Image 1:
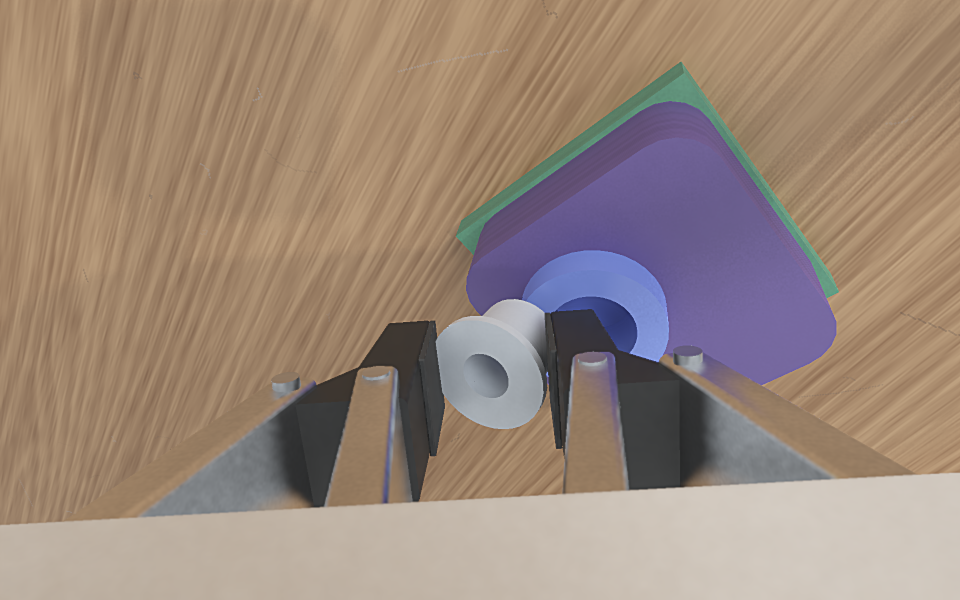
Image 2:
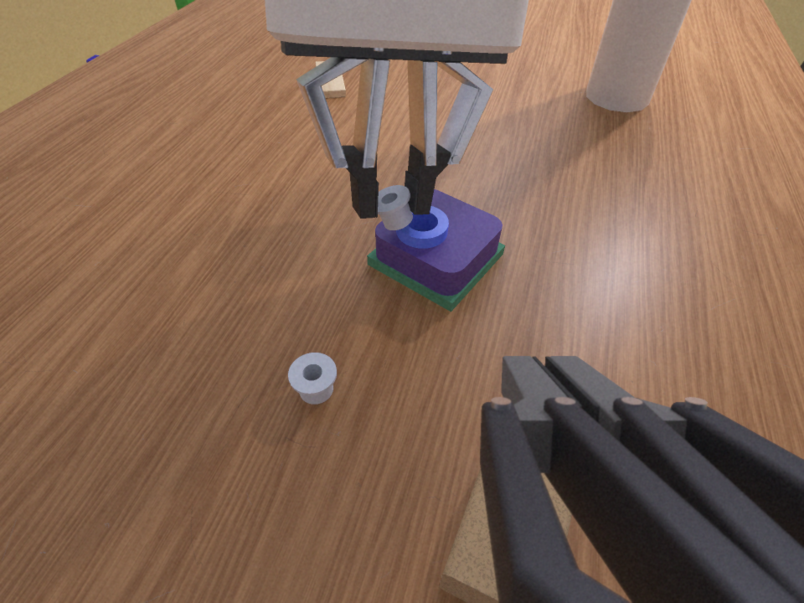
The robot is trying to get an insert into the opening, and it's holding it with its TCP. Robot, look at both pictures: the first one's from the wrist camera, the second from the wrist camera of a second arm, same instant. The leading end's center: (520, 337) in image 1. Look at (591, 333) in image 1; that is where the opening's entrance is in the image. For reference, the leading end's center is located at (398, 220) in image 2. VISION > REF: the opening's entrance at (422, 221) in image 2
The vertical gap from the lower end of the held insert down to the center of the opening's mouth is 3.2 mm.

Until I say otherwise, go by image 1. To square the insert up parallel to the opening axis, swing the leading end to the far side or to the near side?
Near side

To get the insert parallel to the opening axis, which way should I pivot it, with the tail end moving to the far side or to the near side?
Far side

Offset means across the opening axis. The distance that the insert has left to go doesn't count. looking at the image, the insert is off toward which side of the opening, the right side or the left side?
the left side

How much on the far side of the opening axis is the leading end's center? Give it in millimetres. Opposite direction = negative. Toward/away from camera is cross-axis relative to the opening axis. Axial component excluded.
1

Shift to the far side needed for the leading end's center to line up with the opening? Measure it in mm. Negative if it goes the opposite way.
-1
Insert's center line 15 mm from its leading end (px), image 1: (490, 371)
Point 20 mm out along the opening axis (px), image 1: (589, 394)
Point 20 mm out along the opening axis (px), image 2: (424, 194)
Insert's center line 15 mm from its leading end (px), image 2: (390, 200)
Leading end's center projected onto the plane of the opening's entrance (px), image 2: (398, 224)
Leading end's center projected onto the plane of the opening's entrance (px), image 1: (522, 328)
